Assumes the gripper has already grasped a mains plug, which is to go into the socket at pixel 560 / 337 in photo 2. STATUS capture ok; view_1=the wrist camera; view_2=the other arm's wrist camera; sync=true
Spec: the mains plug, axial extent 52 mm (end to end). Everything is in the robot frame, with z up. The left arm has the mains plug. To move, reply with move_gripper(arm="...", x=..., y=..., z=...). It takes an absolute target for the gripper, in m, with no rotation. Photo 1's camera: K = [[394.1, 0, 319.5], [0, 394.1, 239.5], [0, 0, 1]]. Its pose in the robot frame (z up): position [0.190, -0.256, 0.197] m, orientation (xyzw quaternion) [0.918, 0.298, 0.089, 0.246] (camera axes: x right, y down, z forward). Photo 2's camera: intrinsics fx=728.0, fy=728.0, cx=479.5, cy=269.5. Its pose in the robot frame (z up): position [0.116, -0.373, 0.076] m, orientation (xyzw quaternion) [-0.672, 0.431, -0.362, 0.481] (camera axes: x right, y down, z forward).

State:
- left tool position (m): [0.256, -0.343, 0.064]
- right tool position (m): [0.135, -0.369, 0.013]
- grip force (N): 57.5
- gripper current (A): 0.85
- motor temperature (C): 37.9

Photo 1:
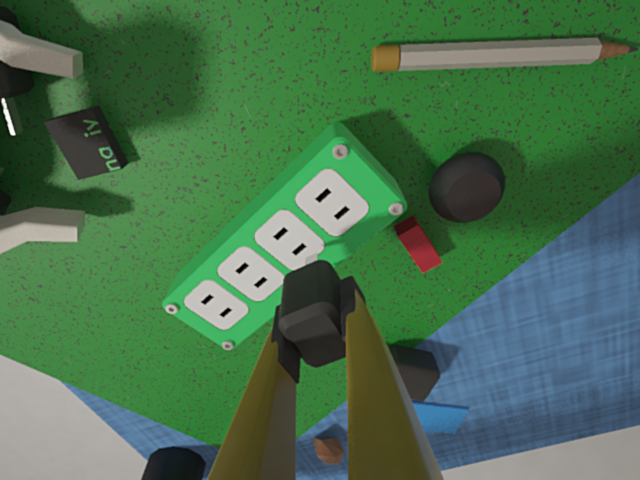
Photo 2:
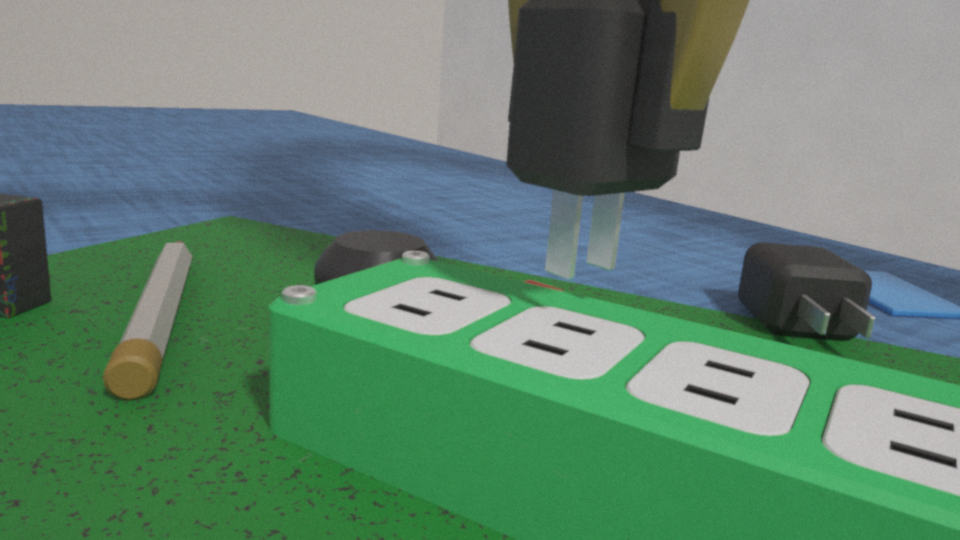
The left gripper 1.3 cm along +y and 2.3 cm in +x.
move_gripper(arm="left", x=0.279, y=-0.330, z=0.064)
